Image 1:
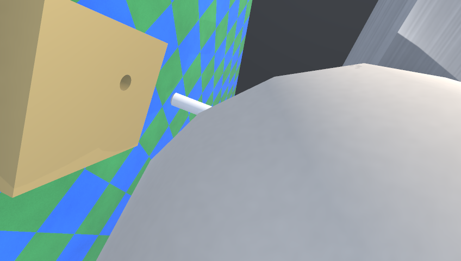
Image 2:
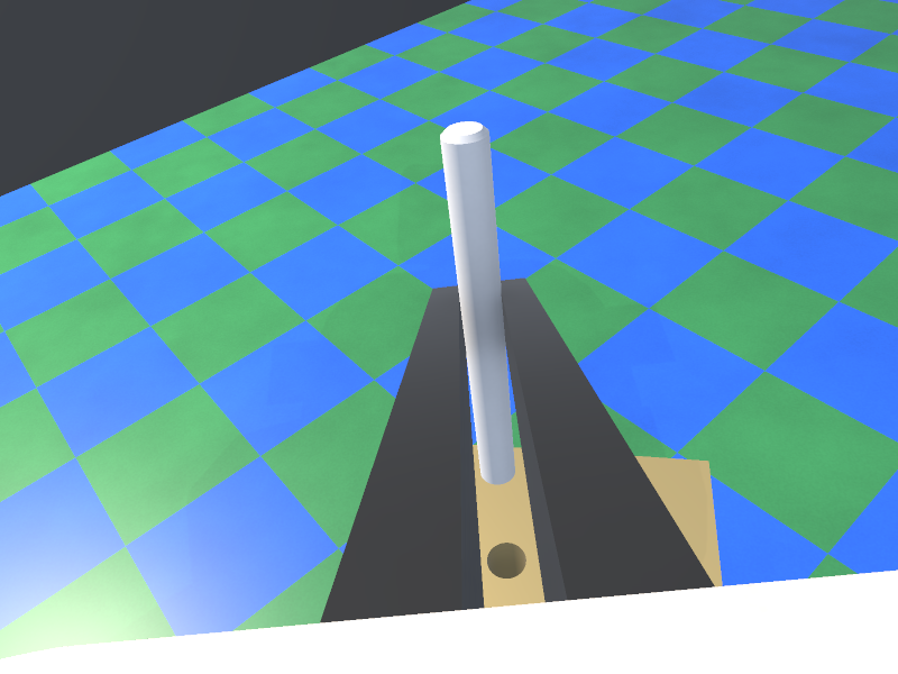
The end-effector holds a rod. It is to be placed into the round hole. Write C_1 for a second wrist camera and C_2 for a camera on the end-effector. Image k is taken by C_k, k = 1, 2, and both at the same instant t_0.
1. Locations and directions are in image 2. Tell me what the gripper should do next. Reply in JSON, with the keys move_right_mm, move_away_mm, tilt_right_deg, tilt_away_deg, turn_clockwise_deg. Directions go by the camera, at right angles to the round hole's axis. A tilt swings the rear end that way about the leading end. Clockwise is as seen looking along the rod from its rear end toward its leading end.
{"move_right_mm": -0.4, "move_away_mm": -6.0, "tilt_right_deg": -1, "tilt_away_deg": -6, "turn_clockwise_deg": 0}
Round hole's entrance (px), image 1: (125,82)
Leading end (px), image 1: (172,98)
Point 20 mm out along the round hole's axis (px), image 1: (158,96)
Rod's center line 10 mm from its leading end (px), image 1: (189,104)
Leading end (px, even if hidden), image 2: (498,474)
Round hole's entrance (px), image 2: (506,560)
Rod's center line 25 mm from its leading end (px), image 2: (489,386)
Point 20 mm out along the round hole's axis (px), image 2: (500,512)
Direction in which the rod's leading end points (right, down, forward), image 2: [0.11, 0.79, 0.60]
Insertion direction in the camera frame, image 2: [0.12, 0.72, 0.68]
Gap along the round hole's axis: 25.5 mm
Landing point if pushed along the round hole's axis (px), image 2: (505,537)
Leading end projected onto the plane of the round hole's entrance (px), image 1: (132,81)
